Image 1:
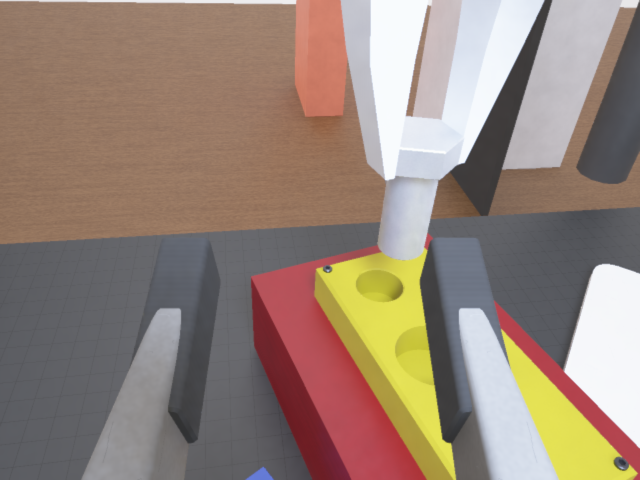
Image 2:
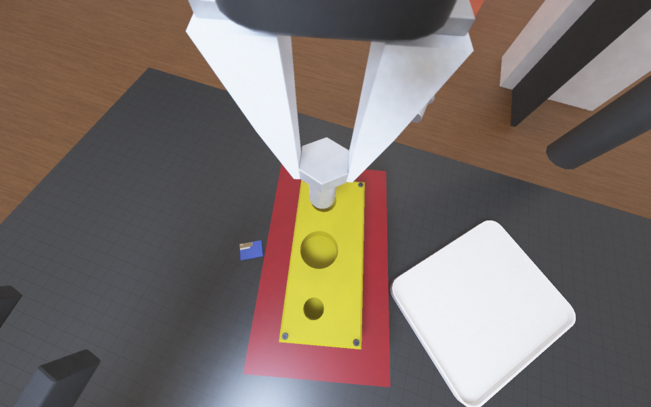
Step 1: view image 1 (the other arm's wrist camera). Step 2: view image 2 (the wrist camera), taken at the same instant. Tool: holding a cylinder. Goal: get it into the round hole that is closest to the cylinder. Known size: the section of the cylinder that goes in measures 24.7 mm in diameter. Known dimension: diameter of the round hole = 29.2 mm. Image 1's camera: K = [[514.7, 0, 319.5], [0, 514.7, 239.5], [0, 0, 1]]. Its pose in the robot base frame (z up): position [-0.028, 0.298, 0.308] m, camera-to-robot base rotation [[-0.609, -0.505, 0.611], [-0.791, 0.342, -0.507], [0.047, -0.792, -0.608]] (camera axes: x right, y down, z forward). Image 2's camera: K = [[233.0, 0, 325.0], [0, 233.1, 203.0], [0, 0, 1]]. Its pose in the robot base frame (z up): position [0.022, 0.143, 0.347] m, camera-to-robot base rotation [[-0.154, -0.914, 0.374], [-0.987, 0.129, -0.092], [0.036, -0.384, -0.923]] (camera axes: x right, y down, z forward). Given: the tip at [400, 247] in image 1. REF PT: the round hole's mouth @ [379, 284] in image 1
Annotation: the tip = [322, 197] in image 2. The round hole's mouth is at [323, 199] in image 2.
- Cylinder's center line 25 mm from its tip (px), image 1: [407, 209]
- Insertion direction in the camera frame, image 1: [-0.05, 0.79, 0.61]
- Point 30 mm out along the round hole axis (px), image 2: [324, 188]
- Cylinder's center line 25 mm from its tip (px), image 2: [322, 186]
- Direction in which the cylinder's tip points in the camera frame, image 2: [-0.04, 0.38, 0.92]
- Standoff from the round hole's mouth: 0.041 m
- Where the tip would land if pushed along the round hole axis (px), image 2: [321, 212]
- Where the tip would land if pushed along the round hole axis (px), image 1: [390, 301]
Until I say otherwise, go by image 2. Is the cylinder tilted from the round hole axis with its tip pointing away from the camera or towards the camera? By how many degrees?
0 degrees
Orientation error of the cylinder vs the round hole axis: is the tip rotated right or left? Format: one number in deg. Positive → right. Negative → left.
0
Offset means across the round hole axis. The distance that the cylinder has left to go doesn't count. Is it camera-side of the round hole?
Yes.
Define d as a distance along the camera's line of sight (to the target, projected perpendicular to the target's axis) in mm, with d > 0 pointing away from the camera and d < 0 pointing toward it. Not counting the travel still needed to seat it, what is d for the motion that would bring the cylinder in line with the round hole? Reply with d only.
15
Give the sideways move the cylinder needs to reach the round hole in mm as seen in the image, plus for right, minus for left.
+2 mm
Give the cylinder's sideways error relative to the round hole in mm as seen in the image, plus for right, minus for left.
-2 mm
